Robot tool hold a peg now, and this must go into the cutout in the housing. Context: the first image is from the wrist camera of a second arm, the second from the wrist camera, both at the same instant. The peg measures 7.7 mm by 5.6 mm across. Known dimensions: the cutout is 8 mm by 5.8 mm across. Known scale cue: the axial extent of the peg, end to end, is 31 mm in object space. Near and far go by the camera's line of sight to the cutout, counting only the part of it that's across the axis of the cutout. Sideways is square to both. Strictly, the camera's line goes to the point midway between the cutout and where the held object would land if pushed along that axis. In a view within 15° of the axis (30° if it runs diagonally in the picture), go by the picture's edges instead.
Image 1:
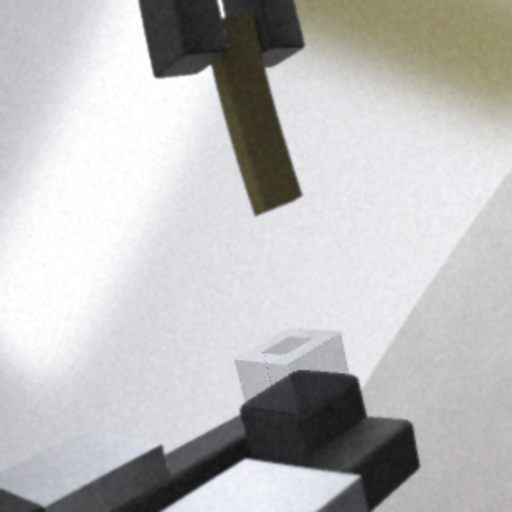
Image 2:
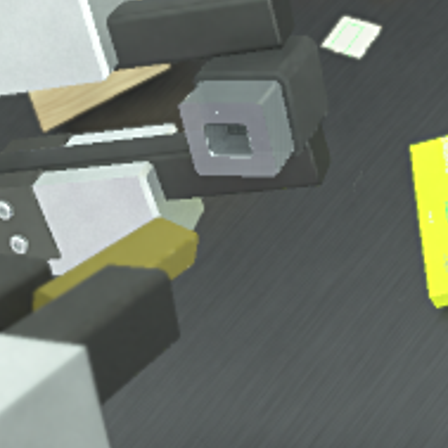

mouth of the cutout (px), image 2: (227, 140)
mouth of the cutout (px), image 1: (287, 344)
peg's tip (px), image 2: (174, 240)
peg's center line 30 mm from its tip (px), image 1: (229, 30)
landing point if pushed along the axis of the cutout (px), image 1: (303, 346)
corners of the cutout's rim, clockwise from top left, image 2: (203, 124), (244, 124), (252, 155), (211, 155)
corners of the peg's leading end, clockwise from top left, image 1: (253, 217), (265, 210), (304, 195), (291, 202)

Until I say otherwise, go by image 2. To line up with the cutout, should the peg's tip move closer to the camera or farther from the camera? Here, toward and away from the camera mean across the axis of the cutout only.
closer

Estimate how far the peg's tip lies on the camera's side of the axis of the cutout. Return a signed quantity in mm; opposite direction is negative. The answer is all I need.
-3.0

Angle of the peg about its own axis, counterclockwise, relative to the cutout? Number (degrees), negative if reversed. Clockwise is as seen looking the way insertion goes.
-20
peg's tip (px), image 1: (278, 206)
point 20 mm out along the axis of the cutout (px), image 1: (265, 227)
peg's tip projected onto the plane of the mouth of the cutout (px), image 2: (232, 161)

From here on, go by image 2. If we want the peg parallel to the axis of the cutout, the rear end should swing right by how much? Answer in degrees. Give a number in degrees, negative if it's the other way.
12

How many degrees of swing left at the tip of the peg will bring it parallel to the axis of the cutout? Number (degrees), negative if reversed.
12
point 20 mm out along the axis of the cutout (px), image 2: (177, 205)

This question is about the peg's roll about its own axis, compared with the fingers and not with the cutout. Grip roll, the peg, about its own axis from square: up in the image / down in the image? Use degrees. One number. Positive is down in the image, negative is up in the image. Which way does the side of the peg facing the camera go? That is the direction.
20

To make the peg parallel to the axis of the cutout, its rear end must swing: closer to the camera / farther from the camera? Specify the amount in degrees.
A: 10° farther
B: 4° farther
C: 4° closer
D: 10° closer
A

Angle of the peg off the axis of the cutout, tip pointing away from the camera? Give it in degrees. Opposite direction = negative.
10
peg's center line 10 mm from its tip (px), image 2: (141, 263)

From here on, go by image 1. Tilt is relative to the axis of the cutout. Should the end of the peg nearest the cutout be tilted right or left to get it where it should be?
left
